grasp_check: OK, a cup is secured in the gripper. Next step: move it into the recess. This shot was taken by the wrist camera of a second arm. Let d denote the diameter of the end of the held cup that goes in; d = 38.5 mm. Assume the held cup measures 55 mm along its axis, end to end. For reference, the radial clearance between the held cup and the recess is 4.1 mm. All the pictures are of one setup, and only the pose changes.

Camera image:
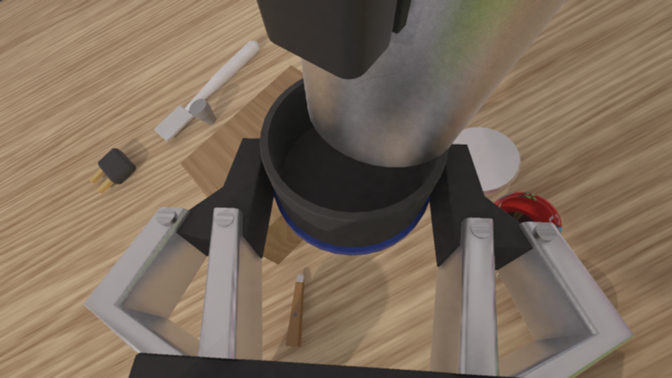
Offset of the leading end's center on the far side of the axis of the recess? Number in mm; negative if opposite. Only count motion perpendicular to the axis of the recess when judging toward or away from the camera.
+3.6
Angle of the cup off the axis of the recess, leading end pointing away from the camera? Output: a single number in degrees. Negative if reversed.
-8
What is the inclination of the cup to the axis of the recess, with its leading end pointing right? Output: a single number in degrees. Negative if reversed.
-5
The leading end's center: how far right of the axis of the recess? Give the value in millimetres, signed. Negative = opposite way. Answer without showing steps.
+7.2
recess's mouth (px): (353, 132)

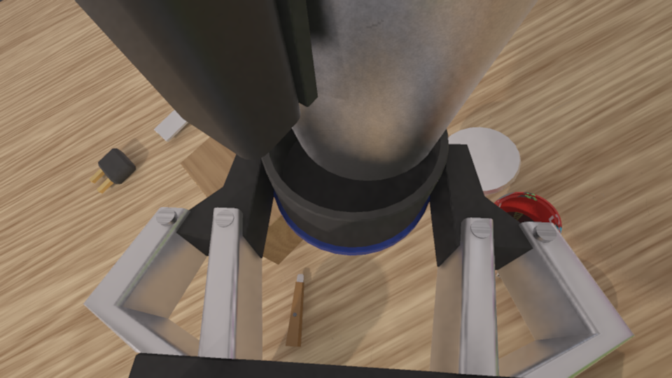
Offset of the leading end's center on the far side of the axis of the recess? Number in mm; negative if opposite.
+3.5
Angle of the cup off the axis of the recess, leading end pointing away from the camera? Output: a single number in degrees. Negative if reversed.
+3
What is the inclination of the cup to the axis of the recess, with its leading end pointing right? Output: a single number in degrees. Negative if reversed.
+1
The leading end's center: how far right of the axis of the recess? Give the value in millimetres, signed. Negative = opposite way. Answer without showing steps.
+3.3
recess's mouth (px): (353, 132)

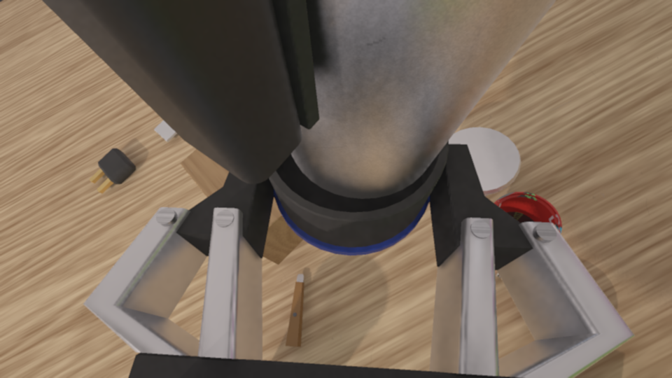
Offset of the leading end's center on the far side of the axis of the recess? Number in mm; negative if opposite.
-1.3
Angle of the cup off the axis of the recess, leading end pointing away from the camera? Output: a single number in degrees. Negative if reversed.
0
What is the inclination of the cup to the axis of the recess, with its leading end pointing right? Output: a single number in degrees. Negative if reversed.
0
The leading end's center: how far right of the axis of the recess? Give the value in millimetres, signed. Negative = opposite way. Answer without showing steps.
+2.3
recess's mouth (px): (353, 132)

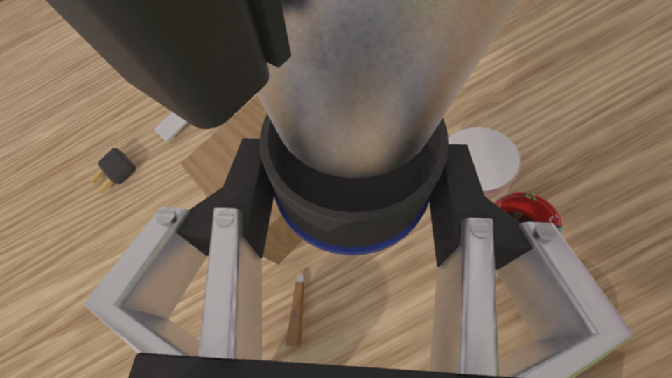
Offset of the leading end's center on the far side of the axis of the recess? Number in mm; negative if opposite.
0.0
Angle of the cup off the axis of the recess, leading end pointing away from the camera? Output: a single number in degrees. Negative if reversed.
0
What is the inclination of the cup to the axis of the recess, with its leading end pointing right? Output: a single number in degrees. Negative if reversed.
0
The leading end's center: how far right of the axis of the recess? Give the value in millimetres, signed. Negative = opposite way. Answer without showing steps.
0.0
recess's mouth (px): (353, 132)

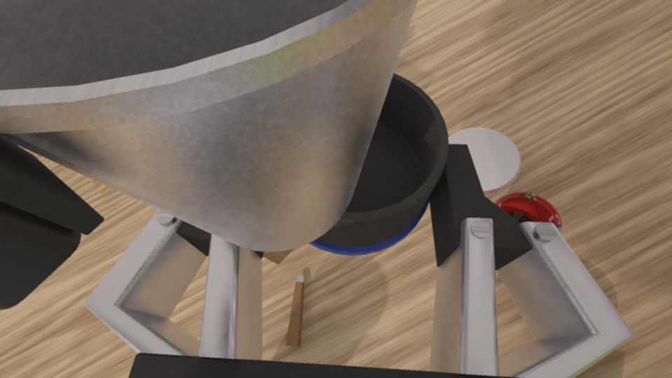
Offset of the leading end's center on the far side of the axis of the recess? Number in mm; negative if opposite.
-11.2
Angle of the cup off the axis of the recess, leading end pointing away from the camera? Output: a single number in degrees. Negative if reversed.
0
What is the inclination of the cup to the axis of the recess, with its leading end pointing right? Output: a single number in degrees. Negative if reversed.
0
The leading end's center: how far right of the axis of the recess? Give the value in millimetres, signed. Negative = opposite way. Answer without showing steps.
-20.9
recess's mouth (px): (353, 132)

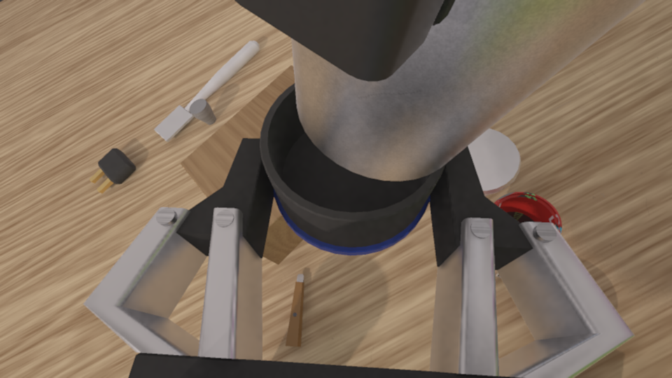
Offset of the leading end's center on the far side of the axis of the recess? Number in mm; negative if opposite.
-2.1
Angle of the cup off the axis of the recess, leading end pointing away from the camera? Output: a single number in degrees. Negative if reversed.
-4
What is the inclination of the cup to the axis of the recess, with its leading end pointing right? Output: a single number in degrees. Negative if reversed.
-11
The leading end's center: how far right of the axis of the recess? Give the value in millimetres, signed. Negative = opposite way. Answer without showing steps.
+6.3
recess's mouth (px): (353, 132)

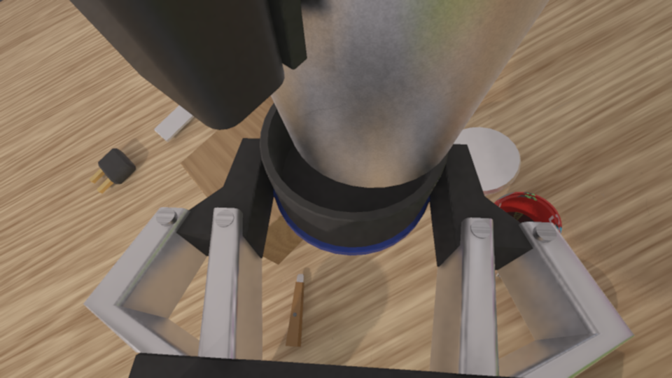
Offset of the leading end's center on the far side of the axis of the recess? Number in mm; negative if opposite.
-3.0
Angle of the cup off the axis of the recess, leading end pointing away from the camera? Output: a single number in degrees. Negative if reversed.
-3
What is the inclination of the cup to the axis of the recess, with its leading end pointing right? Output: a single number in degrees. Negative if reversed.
+2
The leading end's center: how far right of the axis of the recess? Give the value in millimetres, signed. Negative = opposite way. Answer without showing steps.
+4.2
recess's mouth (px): (353, 132)
